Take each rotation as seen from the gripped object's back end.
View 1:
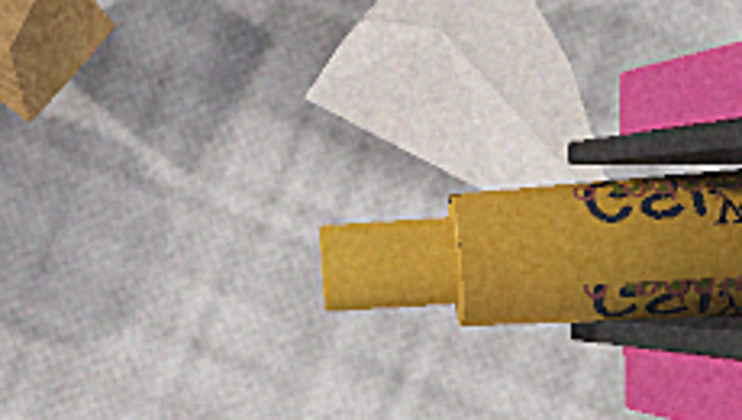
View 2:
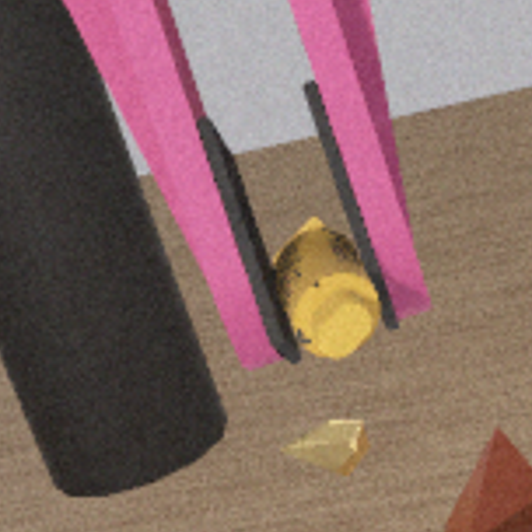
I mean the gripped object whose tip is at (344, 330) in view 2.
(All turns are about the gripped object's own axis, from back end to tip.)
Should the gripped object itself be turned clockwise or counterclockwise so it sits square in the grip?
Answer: counterclockwise

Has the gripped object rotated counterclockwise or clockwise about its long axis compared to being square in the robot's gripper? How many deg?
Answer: 27° clockwise
